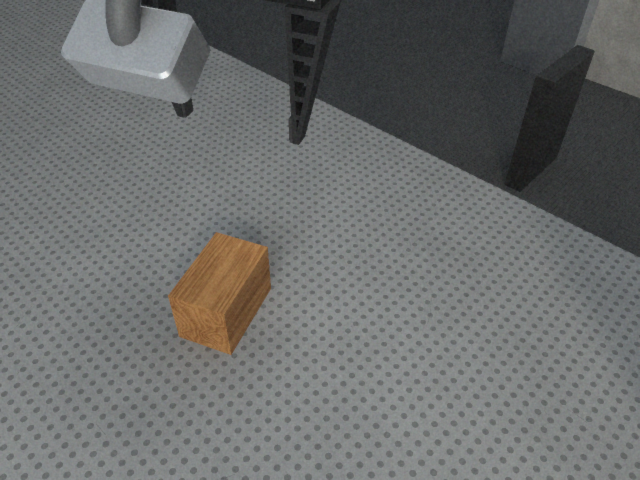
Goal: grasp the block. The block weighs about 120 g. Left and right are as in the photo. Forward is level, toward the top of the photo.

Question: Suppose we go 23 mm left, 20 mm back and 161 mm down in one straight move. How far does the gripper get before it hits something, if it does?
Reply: All the way
